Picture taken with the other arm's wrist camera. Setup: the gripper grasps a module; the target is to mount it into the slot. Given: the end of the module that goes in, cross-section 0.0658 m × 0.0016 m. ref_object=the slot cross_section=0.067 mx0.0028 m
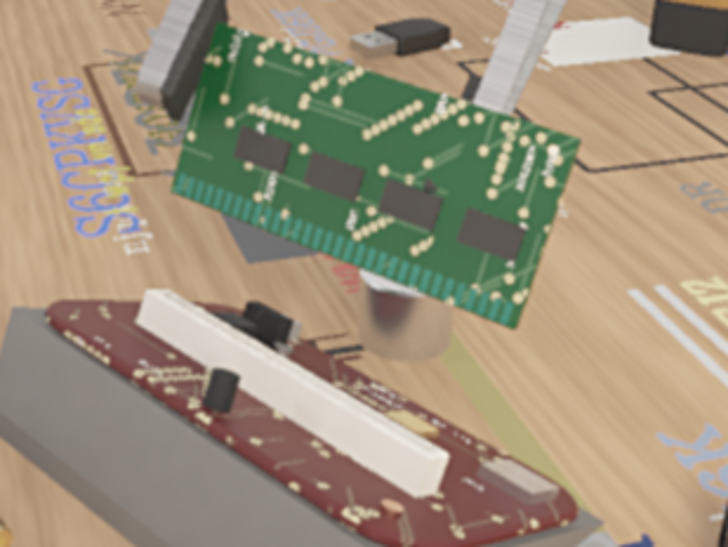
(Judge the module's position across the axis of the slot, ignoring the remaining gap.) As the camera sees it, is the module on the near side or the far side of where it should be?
the near side
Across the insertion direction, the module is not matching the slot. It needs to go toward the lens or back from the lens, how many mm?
Back from the lens, 6.7 mm.
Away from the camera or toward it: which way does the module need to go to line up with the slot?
away
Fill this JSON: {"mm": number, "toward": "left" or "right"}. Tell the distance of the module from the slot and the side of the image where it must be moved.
{"mm": 2.0, "toward": "left"}
